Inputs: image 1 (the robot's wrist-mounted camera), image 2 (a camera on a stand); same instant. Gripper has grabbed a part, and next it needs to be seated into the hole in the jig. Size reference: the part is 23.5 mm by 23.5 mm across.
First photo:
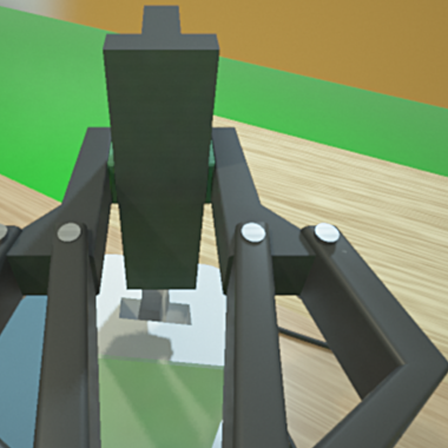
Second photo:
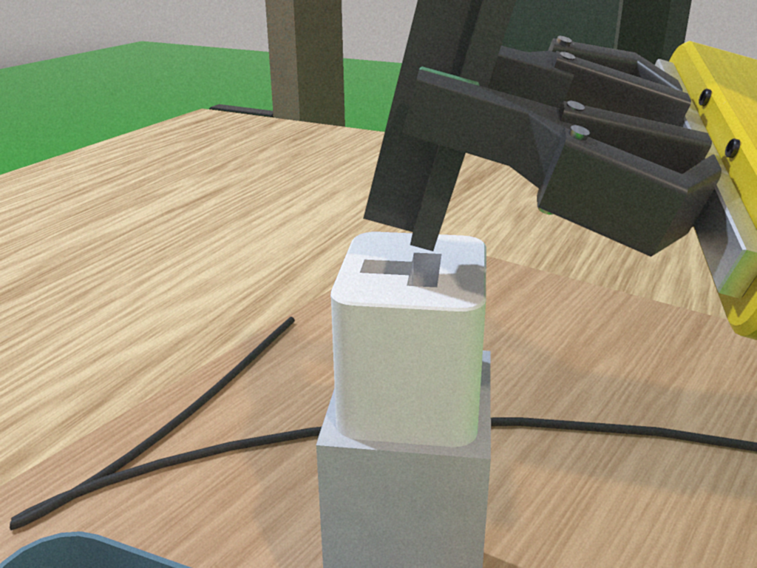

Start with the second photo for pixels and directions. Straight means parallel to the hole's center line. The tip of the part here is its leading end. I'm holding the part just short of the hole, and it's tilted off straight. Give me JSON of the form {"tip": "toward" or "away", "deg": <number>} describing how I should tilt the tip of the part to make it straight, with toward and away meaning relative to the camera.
{"tip": "toward", "deg": 10.9}
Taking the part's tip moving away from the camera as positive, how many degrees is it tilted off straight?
10.9°
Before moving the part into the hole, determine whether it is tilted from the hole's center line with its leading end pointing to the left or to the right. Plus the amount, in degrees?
Left, 13.3 degrees
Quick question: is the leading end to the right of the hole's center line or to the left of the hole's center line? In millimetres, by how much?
0.0 mm
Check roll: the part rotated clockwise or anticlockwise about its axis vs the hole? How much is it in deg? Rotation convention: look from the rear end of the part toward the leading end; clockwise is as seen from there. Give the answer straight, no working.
0.0 degrees
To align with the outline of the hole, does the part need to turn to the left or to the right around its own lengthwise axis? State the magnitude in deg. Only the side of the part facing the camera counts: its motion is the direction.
0.0 degrees
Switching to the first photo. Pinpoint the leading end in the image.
(161, 259)
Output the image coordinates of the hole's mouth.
(155, 293)
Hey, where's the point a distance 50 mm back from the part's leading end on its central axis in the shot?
(161, 153)
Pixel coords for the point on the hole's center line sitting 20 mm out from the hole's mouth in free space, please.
(164, 251)
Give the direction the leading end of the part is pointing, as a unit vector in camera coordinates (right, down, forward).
[0.00, 0.78, 0.63]
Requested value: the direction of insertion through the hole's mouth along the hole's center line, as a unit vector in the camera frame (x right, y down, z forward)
[-0.16, 0.90, 0.41]
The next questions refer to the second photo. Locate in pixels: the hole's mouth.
(400, 267)
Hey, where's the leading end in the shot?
(400, 221)
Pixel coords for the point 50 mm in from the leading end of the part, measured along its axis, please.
(443, 72)
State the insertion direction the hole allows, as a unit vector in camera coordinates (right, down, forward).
[0.01, 0.89, 0.45]
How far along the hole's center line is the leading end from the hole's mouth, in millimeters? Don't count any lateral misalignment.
16.4 mm
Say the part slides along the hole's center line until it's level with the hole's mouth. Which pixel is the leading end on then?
(400, 268)
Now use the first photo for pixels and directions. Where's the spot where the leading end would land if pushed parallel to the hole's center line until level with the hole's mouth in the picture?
(154, 293)
